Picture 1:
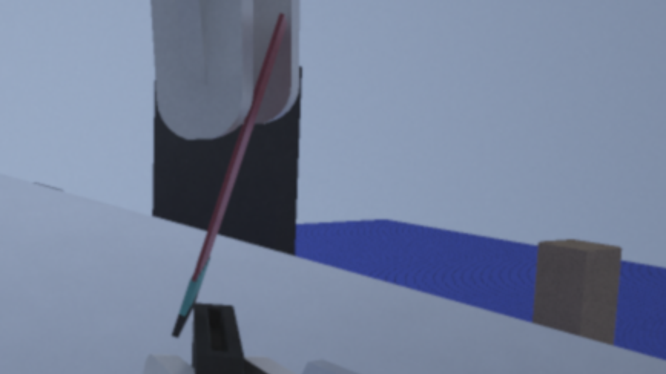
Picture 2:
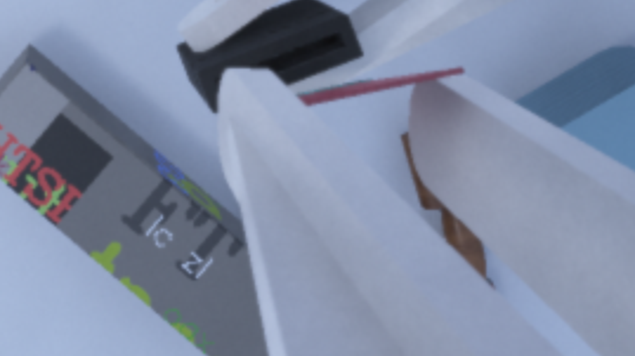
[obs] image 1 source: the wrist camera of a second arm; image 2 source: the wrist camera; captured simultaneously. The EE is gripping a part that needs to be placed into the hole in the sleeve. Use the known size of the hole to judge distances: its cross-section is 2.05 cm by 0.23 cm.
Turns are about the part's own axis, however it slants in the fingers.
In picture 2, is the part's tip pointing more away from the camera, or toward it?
away
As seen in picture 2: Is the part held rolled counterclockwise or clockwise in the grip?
counterclockwise
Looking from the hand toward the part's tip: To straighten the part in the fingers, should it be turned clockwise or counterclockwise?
clockwise
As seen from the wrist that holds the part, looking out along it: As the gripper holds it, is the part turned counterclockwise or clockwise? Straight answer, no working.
counterclockwise
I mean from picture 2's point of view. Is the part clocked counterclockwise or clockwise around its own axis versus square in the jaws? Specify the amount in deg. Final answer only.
13 deg counterclockwise
